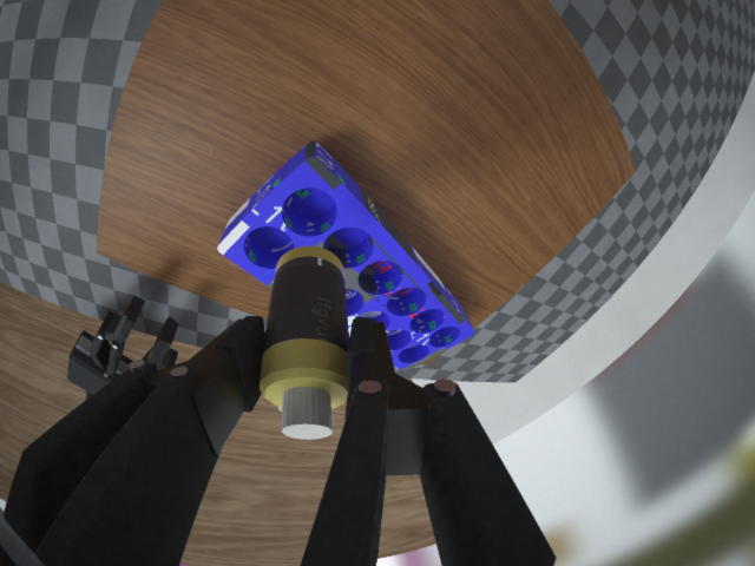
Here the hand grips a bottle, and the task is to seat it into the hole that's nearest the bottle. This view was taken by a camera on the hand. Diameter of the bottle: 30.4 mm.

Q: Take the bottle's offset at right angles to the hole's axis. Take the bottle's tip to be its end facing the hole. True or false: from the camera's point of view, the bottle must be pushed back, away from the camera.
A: False

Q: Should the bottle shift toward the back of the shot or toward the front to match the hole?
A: Toward the front

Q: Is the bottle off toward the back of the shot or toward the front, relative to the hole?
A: Toward the back

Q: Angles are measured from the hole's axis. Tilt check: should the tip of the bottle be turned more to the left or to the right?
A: left
